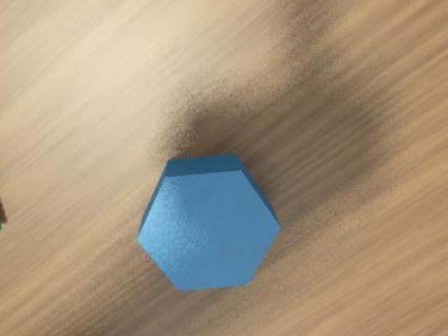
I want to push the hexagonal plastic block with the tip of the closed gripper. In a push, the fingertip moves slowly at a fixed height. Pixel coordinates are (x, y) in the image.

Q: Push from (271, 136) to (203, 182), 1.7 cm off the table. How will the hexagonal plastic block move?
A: It slides, and turns counterclockwise by about 20° (seen from above).
